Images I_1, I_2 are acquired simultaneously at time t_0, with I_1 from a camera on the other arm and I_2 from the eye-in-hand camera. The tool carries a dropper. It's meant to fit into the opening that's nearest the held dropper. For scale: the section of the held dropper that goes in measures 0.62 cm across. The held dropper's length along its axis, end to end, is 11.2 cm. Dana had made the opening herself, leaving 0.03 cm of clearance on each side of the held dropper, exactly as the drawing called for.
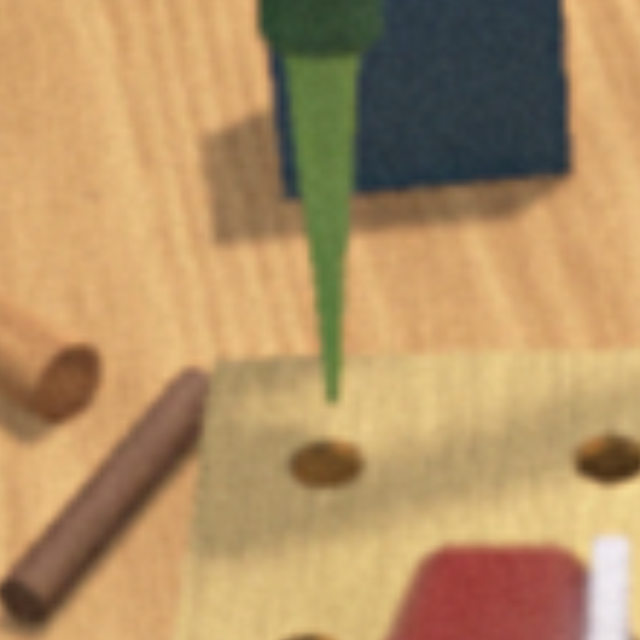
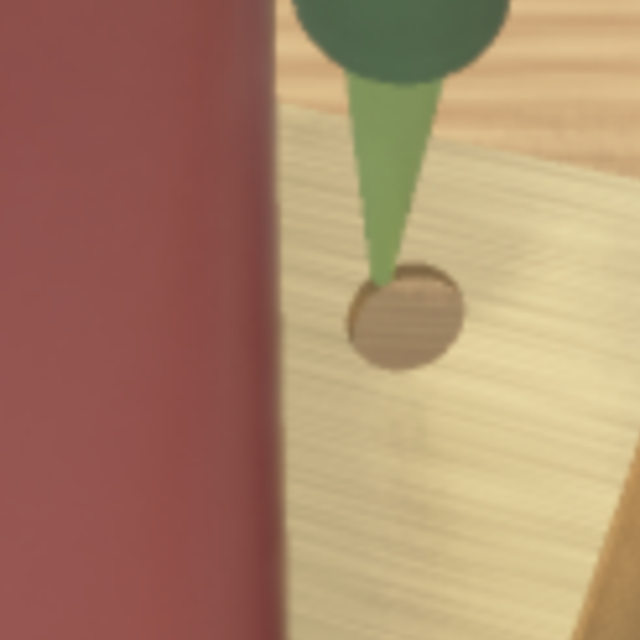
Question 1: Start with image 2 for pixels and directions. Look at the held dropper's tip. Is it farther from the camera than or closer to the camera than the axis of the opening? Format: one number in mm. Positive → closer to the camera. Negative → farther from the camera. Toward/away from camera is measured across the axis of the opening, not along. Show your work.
Image 2: tip at (381, 274), opening at (405, 316)
Image 1: tip at (333, 402), opening at (326, 464)
Let g be the gap along the axis, d the offset away from image 2's camera, and s the offset to the right in image 2
s ≈ -0.3 mm
In image 2 it looks 2.5 mm out along the axis: 0.53 g + 0.85 d = 2.5
In image 1 it looks 5.3 mm out along the axis: 0.76 g - 0.36 d + 0.54 s = 5.3
Solving: g = 6.6 mm, d = -1.2 mm
So: 1.2

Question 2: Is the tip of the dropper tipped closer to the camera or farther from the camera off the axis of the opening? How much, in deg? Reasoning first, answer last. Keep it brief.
Tip at (381, 274)
20 mm back along its center line: (392, 114)
If it were straight, that would be at (292, 75)
The difference has a component of 67.3 px closer to the camera
At about 16.25 px/mm, that's 67.3 / 16.25 = 4.1 mm
Its back end leans asin(4.1 / 20) = 12° that way, so its tip points farther from the camera
So: Farther, 12°

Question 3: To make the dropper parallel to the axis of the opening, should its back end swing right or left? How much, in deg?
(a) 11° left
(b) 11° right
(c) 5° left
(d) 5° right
a
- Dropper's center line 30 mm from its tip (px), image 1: (321, 77)
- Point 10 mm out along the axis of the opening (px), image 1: (317, 378)
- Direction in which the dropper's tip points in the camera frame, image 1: [-0.01, 0.90, 0.44]
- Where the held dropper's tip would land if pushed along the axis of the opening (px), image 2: (408, 335)
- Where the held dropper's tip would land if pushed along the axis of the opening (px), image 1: (339, 459)
